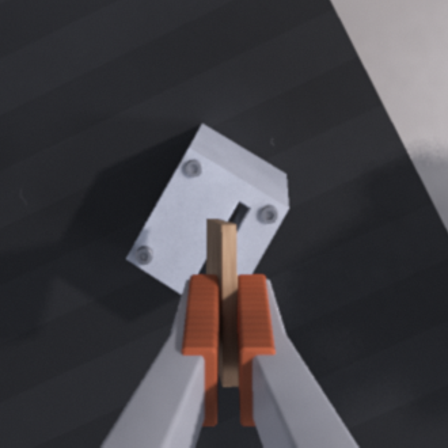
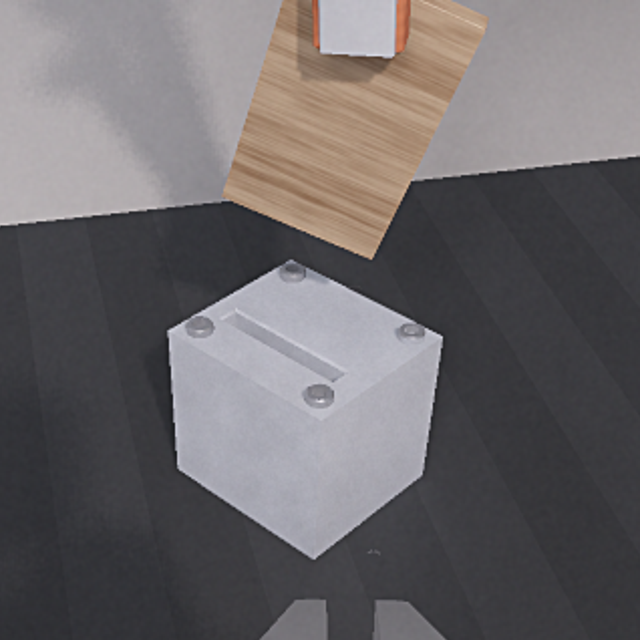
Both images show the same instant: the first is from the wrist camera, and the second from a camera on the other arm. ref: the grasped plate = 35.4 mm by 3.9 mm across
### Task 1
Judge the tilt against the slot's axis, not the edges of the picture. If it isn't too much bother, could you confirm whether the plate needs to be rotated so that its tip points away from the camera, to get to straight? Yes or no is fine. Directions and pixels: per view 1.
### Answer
No
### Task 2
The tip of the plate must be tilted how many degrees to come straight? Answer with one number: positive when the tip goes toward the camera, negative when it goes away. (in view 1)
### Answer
+20°
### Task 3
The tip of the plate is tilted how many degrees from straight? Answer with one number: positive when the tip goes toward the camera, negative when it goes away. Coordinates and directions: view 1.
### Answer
-20°
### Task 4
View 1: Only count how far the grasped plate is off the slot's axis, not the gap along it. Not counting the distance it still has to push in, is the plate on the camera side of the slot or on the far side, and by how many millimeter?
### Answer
On the camera side, 3 mm.
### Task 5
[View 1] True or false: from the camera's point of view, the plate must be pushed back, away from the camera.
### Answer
True
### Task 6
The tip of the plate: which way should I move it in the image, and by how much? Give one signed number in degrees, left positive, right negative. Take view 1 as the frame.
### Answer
-6°
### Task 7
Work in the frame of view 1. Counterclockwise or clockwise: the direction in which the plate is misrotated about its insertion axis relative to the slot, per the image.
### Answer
counterclockwise
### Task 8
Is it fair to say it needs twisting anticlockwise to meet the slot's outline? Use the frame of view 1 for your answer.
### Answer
No
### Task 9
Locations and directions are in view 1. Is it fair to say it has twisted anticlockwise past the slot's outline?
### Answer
Yes
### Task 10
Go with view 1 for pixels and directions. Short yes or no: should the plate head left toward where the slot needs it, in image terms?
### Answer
No
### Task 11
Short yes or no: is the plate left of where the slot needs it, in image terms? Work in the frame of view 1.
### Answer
Yes
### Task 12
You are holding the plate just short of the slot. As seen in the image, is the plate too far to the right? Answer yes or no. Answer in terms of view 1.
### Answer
No
